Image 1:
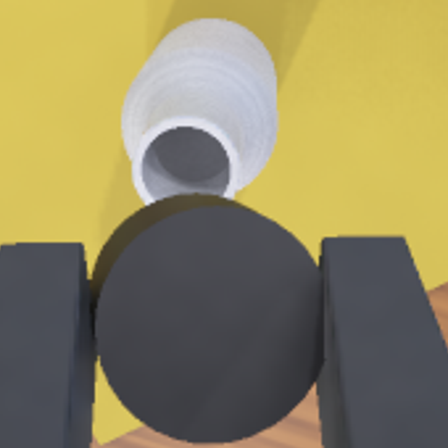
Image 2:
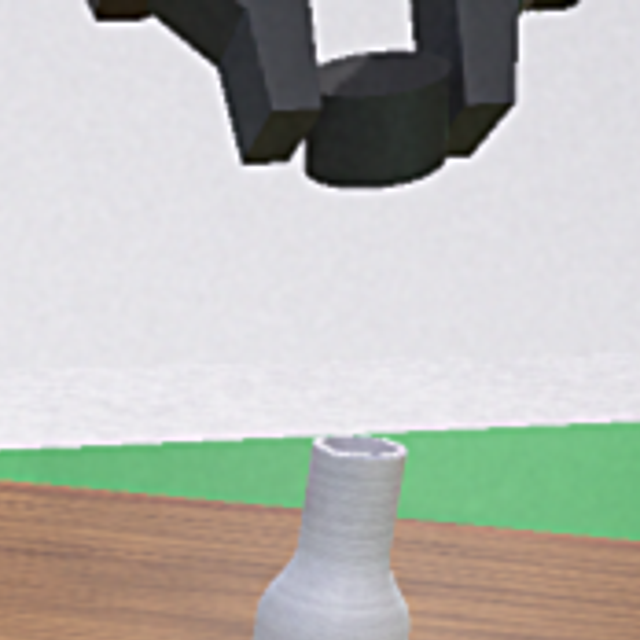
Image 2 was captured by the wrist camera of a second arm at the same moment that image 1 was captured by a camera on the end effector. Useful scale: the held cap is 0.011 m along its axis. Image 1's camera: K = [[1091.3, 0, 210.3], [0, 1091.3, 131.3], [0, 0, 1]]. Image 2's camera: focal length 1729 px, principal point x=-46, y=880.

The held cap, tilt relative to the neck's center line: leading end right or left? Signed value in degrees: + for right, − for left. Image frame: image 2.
+8
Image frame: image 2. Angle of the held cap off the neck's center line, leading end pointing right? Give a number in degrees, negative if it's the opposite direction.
+8
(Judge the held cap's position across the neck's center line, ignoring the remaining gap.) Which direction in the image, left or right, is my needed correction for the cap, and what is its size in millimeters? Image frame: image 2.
Right, 4 mm
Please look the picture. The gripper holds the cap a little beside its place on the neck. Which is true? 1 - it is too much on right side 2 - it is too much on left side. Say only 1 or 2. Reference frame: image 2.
2
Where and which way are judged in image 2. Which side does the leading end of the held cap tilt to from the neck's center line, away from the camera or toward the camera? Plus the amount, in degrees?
Away, 14°
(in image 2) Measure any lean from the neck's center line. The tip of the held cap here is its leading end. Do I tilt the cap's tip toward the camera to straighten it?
Yes.
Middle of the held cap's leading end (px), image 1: x=193, y=297
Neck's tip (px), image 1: x=185, y=170
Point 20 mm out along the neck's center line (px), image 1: x=171, y=221
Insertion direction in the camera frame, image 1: [0.05, -0.22, 0.97]
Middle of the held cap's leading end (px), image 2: x=374, y=165
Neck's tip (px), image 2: x=359, y=445
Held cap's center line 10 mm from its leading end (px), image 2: x=375, y=83
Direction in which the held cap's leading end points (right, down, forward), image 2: [0.14, 0.76, 0.64]
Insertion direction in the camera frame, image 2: [-0.05, 0.88, 0.47]
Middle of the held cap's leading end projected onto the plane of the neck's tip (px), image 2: x=332, y=441
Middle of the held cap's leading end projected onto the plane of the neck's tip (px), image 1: x=214, y=185
